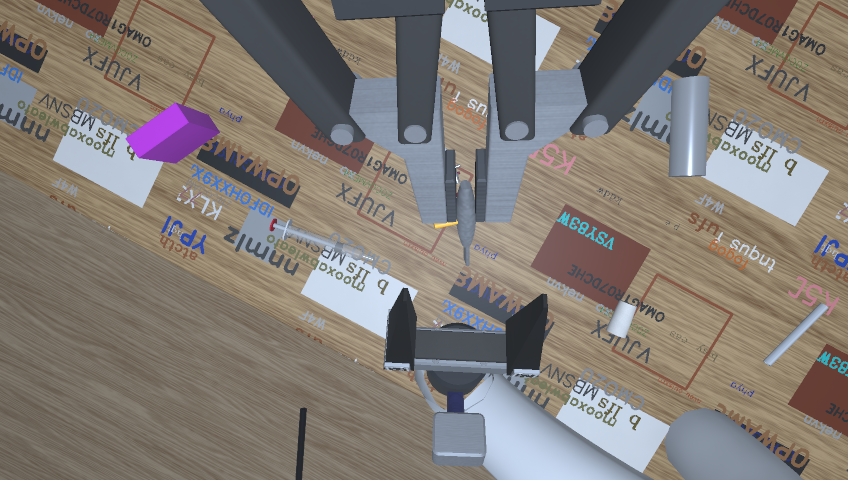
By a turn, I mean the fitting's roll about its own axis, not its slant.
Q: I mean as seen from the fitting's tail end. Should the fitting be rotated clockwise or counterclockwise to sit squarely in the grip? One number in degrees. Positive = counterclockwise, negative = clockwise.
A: -14
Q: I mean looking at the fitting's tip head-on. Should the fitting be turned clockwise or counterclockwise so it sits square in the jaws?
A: counterclockwise
